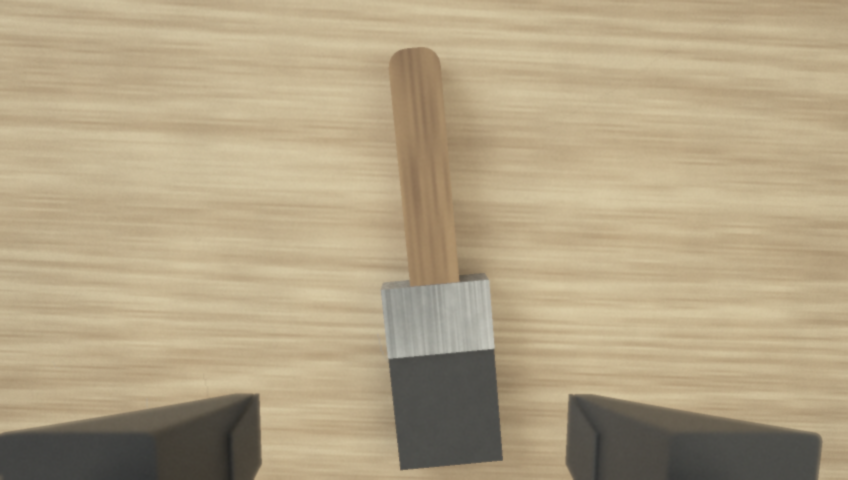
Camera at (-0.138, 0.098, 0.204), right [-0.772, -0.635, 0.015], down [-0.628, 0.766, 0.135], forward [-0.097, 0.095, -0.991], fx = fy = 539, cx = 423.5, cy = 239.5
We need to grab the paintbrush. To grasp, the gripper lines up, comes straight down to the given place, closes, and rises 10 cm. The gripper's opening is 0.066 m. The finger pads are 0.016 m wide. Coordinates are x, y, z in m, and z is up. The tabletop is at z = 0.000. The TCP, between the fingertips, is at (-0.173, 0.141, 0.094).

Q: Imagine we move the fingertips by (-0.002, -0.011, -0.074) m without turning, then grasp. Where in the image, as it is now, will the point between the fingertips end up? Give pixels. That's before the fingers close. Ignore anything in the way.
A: (439, 308)

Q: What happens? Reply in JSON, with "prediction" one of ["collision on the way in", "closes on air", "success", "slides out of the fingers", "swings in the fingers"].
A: {"prediction": "closes on air"}

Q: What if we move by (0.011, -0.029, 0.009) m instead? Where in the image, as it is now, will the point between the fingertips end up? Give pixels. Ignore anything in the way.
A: (465, 309)

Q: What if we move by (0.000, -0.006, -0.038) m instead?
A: (428, 348)
